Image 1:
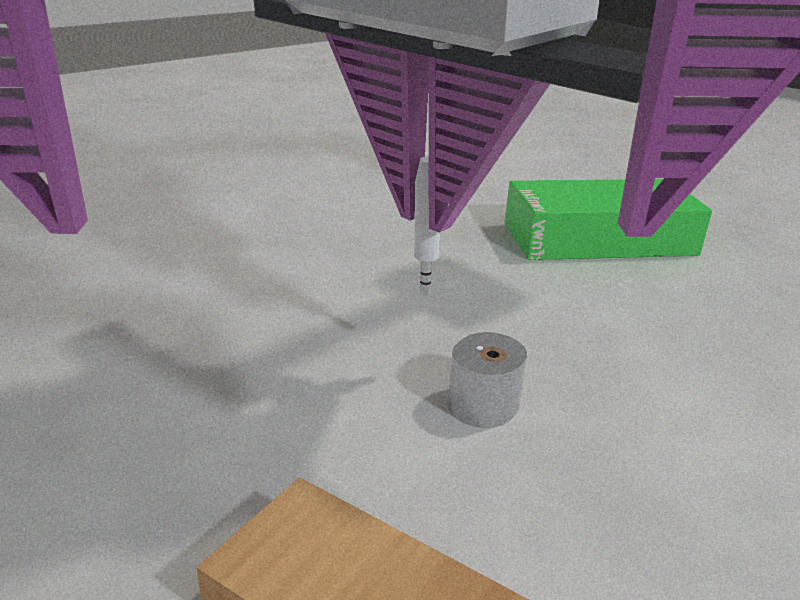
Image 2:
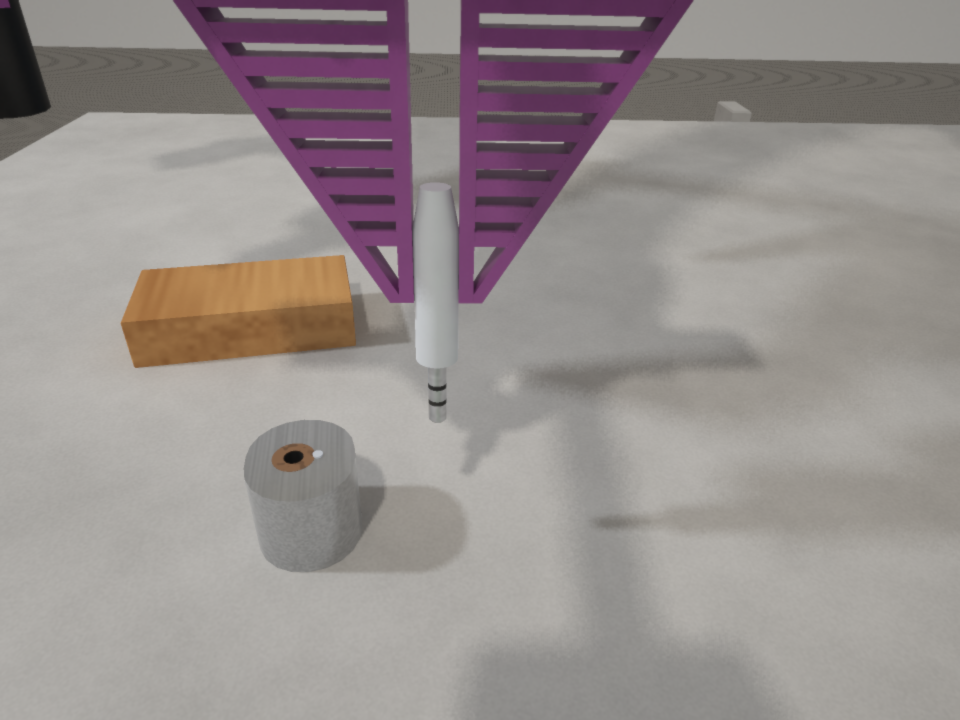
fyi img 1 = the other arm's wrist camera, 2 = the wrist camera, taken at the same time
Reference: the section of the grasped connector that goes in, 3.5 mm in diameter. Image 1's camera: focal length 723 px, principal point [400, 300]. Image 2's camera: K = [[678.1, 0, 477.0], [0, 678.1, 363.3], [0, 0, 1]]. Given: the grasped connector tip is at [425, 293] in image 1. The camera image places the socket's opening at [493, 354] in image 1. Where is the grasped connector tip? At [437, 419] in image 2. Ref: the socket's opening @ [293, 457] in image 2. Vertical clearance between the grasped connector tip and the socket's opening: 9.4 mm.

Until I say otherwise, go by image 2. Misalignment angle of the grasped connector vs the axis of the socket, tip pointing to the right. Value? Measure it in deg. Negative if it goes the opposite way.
-1
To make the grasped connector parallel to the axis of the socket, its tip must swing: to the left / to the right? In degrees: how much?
Right, 1°
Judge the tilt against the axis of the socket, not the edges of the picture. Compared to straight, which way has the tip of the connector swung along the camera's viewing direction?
Toward the camera
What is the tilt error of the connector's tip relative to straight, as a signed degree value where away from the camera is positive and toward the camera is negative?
-3°
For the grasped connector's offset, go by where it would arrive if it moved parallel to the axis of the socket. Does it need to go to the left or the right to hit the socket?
left
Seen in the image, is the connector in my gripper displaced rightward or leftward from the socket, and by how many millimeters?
Rightward, 28.7 mm
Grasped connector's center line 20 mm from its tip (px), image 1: [426, 238]
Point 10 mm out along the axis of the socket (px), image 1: [496, 326]
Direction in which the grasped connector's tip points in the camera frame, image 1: [0.00, 0.85, 0.52]
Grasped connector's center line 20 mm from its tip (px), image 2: [436, 328]
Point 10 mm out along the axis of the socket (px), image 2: [286, 418]
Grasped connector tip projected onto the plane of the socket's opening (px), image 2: [438, 455]
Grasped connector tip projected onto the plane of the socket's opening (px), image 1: [423, 318]
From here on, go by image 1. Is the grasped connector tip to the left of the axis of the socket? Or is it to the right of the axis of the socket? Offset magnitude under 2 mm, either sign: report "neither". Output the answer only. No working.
Left
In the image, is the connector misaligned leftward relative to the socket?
Yes
